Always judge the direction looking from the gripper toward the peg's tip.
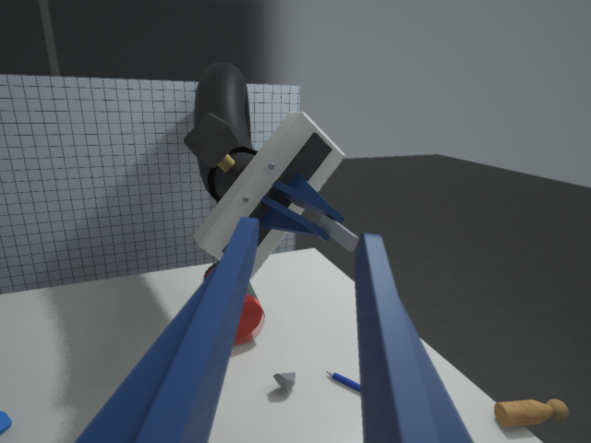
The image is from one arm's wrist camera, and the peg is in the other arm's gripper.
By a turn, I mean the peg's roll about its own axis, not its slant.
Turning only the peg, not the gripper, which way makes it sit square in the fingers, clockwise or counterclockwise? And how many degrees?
19° counterclockwise
